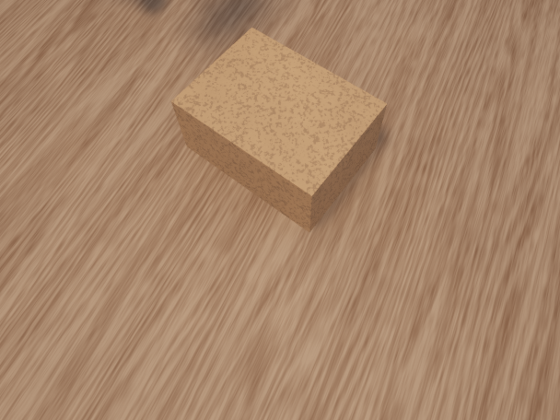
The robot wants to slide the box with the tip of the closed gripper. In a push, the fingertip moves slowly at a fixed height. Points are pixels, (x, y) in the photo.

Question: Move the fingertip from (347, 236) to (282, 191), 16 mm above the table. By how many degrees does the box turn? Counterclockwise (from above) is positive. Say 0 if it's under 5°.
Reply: -16

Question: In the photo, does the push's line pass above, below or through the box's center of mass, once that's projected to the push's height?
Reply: Below it

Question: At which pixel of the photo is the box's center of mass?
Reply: (279, 126)
